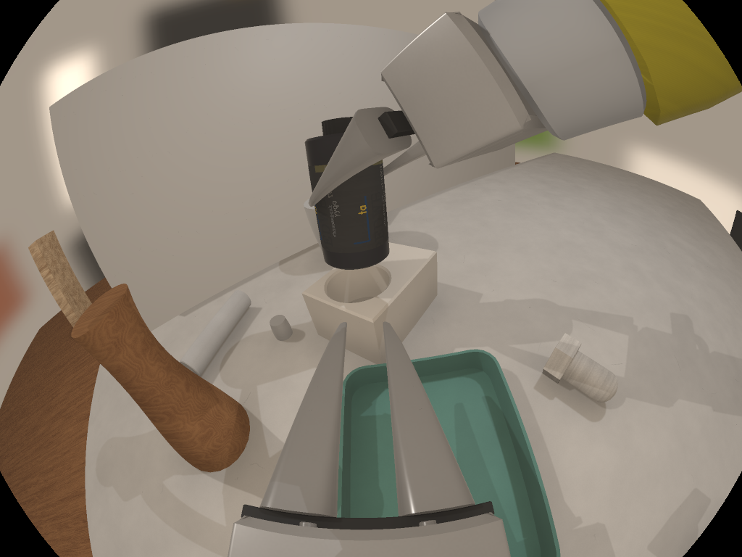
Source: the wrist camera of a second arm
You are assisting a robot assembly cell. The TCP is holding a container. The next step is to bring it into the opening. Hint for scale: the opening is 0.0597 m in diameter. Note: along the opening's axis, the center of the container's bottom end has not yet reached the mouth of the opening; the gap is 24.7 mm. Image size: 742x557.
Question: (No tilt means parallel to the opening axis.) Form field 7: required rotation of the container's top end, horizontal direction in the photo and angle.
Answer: Left, 4°
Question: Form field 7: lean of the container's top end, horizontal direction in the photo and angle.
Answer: Right, 4°
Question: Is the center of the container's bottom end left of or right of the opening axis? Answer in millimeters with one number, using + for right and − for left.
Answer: 4.5
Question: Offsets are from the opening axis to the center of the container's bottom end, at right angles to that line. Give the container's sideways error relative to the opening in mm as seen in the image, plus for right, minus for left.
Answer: +4.5 mm
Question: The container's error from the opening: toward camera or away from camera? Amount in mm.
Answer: Away from camera, 3.1 mm.
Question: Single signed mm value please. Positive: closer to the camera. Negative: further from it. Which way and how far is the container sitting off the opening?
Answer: -3.1
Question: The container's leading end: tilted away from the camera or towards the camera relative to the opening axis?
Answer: Towards
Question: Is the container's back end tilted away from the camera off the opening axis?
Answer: Yes
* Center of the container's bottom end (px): (356, 255)
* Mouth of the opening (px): (357, 280)
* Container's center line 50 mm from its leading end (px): (349, 200)
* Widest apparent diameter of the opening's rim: 64 px
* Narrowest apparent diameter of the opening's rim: 36 px
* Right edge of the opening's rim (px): (388, 273)
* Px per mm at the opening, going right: 1.1
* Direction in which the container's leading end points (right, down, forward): [0.09, 0.86, 0.50]
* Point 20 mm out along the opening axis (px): (353, 262)
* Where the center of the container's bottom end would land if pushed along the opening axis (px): (361, 277)
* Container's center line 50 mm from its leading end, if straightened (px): (345, 201)
